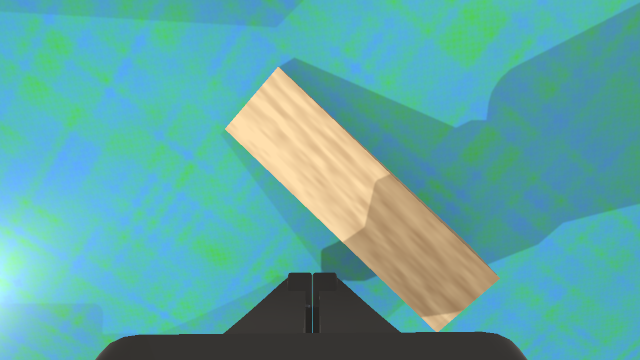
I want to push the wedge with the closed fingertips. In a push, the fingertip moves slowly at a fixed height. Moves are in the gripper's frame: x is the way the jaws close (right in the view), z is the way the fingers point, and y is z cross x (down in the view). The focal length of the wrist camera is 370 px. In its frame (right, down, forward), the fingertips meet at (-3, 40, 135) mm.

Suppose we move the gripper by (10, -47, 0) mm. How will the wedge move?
It slides, and turns clockwise by about 35° (seen from above).

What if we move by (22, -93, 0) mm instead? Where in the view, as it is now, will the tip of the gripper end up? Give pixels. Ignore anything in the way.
(386, 11)
